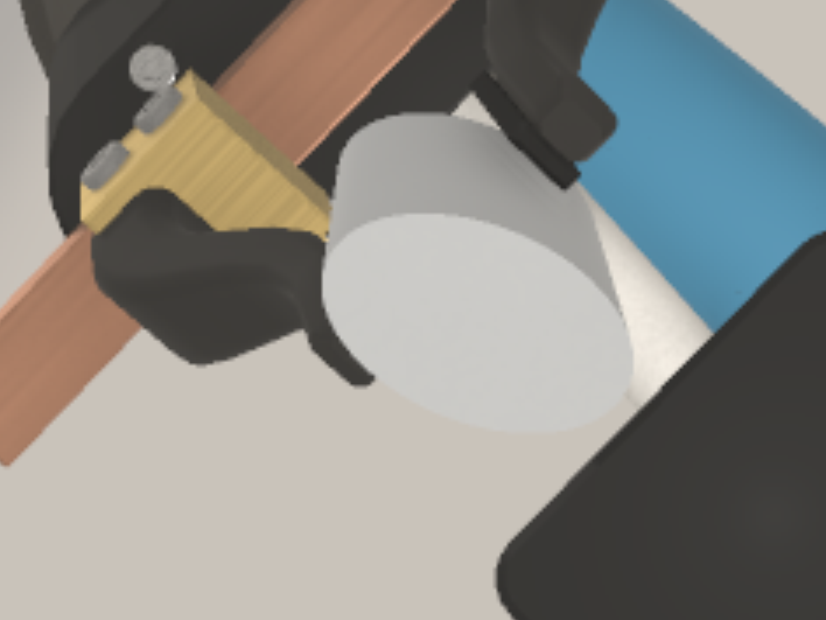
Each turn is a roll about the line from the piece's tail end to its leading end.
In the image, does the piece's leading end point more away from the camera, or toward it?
Toward
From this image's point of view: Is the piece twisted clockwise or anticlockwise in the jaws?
Anticlockwise
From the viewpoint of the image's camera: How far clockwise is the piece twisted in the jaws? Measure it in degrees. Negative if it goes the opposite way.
-20
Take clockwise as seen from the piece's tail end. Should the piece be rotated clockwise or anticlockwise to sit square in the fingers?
Anticlockwise
